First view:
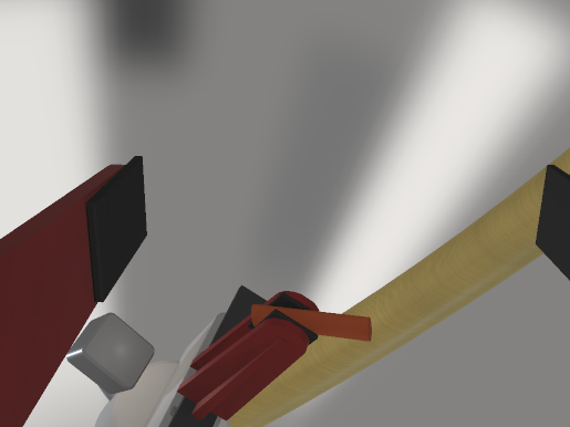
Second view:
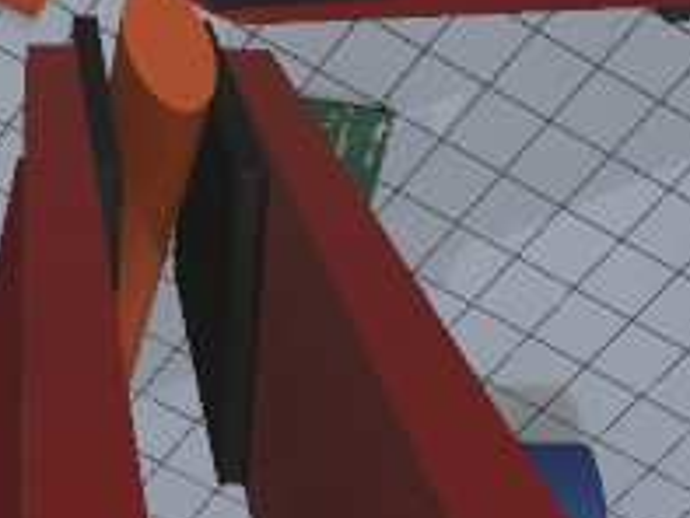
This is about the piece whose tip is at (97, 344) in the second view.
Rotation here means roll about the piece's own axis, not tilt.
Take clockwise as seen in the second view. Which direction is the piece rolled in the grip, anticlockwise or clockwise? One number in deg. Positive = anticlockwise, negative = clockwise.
15.6
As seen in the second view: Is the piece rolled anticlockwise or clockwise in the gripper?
anticlockwise
